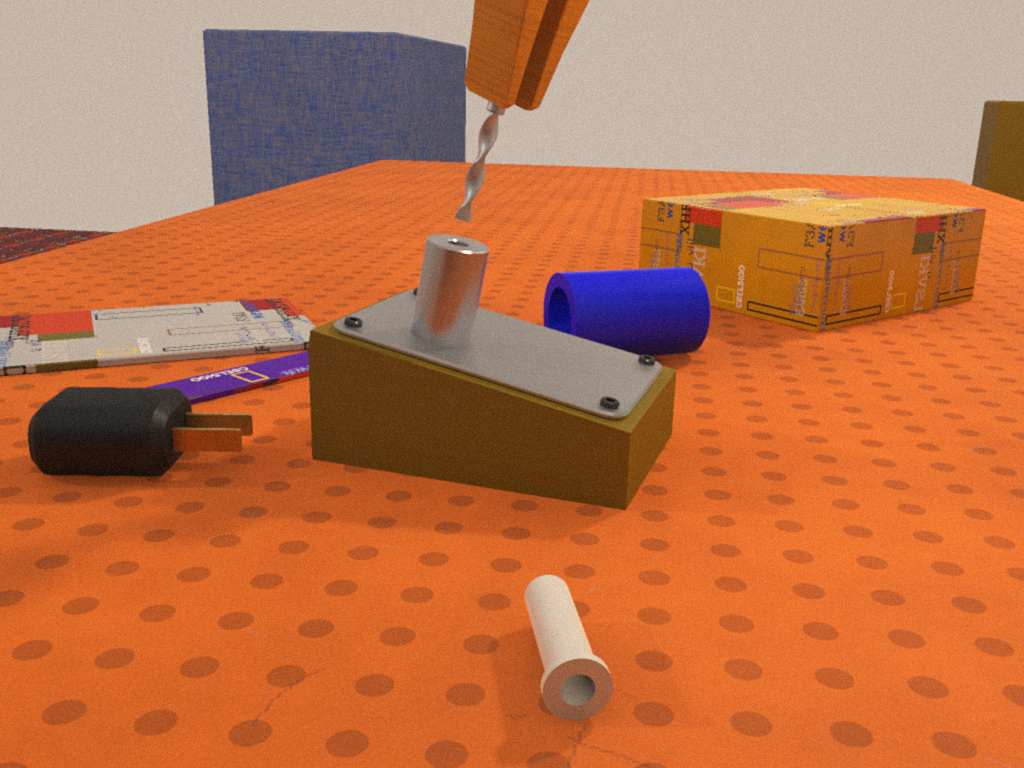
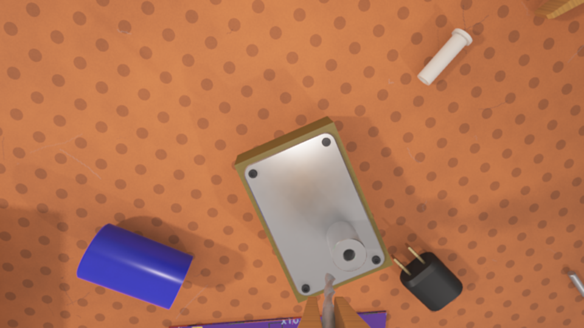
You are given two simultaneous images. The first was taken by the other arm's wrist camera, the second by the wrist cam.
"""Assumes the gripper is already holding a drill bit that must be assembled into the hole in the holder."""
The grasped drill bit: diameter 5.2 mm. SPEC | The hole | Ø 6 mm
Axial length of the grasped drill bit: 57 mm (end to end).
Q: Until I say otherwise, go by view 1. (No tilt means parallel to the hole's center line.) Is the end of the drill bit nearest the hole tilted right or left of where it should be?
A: left
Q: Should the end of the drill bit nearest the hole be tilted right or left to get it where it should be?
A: right
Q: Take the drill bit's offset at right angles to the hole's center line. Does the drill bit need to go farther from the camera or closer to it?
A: Closer to the camera, by 13.7 mm.
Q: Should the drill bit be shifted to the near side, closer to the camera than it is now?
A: Yes
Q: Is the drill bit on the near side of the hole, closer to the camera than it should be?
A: No
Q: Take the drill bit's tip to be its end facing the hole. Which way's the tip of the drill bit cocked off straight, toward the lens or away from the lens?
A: Toward
